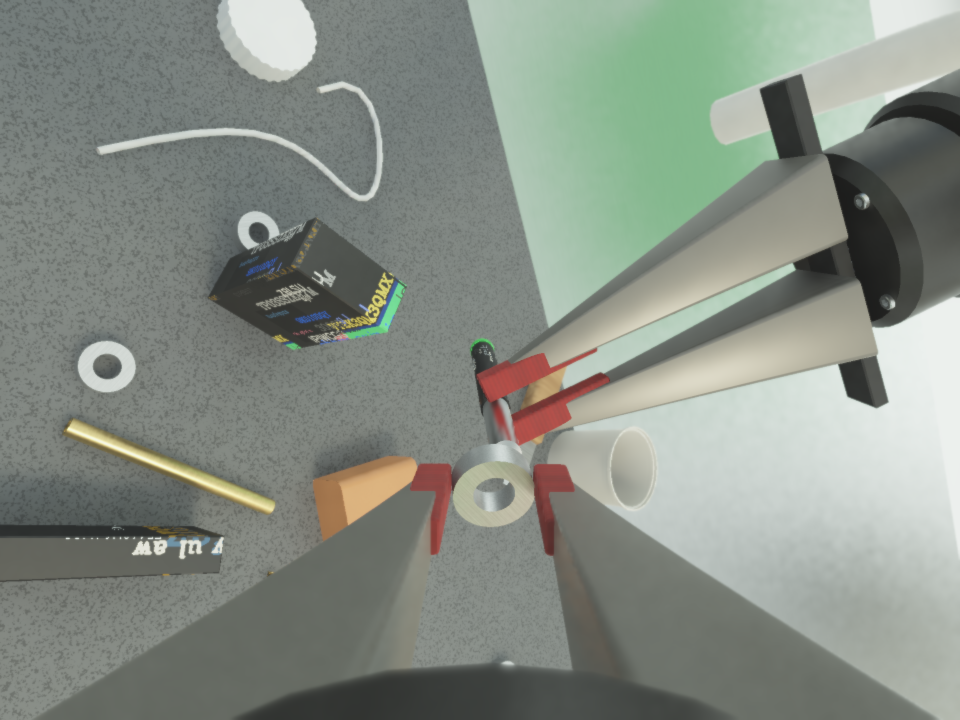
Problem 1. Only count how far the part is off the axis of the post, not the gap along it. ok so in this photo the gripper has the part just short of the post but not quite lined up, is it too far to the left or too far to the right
too far to the left

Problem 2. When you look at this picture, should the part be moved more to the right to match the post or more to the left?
right

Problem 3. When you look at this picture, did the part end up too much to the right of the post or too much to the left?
left

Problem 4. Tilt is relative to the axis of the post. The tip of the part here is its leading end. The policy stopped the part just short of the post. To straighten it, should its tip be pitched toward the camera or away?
Its tip should be pitched away from the camera.
